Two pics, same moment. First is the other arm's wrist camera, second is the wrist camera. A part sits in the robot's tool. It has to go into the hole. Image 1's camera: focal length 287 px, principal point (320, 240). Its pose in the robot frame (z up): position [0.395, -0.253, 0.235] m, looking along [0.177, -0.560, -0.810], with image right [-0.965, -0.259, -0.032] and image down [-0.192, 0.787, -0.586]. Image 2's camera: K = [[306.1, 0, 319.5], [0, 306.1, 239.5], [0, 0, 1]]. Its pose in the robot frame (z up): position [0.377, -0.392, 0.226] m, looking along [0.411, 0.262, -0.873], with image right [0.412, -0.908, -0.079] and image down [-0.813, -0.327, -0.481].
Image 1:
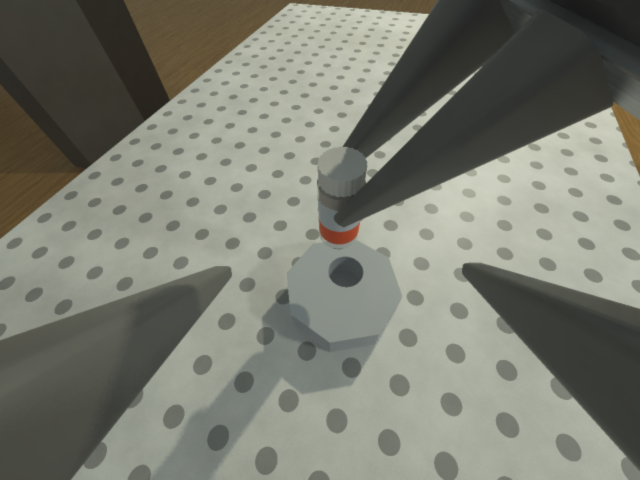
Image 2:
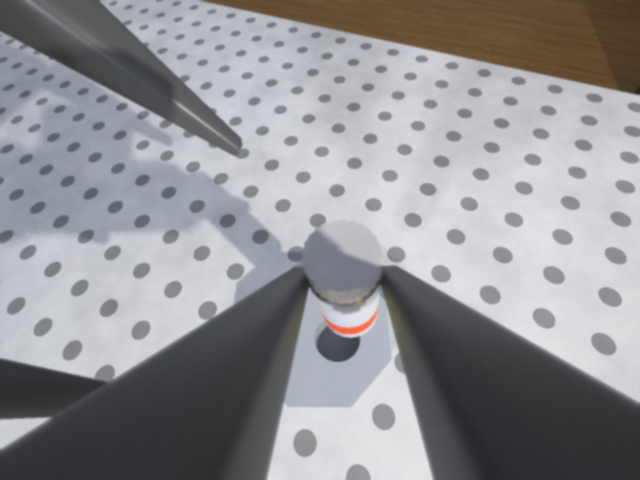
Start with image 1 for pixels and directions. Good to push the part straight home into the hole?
No. Tilt the part's top 3° further from the camera, pivoting on its leading end. Move the part 7 mm to the right and 6 mm nearer to the camera. Then push it straight in.
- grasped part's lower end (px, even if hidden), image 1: (338, 234)
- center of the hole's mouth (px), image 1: (345, 271)
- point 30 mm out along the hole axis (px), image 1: (347, 251)
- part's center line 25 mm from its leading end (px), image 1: (339, 212)
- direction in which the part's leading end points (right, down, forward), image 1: [0.02, 0.55, 0.84]
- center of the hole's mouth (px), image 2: (337, 337)
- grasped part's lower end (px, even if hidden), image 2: (349, 310)
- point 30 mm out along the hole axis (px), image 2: (335, 326)
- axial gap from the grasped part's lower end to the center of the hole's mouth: 42 mm
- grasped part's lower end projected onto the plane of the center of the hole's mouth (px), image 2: (349, 328)
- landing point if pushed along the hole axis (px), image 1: (337, 264)
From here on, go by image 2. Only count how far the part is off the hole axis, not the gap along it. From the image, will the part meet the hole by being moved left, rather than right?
Yes
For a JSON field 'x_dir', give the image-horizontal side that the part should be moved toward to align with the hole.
left
